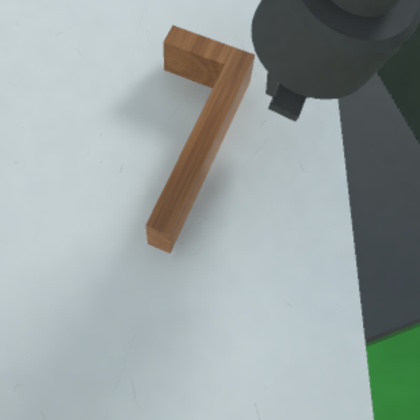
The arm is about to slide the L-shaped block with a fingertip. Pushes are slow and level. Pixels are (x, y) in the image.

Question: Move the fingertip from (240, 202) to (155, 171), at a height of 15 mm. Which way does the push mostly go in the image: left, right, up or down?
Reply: left

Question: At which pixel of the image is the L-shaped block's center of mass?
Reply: (201, 124)

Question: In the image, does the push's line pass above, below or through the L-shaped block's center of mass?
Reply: Below it

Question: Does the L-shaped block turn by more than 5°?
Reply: Yes
